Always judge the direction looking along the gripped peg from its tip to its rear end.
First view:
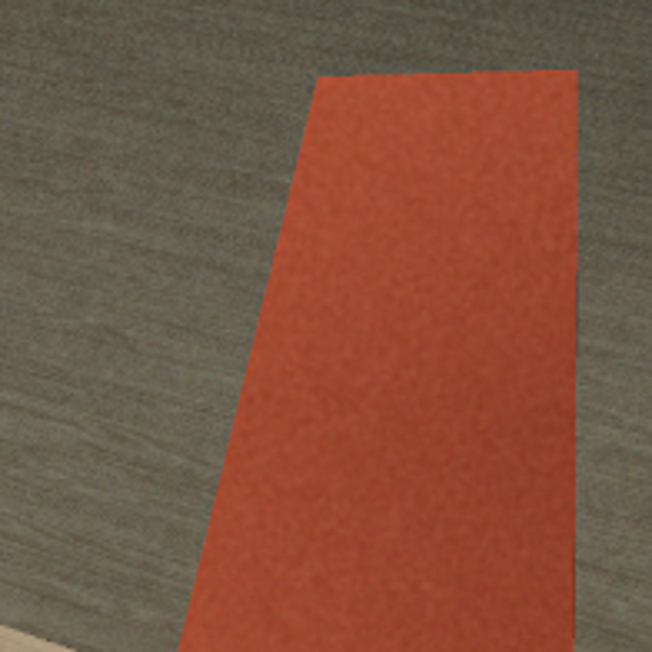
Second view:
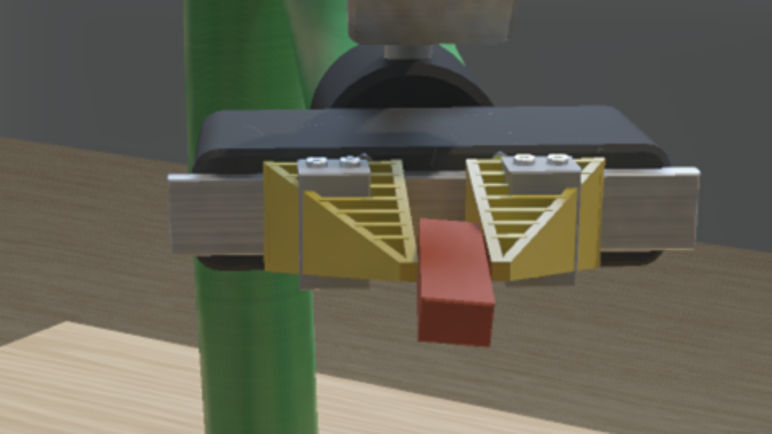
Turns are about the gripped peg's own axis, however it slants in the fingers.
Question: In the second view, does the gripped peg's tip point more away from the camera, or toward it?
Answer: Toward
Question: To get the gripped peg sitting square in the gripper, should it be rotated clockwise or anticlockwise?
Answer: Anticlockwise
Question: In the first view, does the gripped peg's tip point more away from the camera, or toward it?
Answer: Away
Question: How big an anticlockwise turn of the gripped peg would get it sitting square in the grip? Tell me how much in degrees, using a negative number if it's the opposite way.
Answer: 4
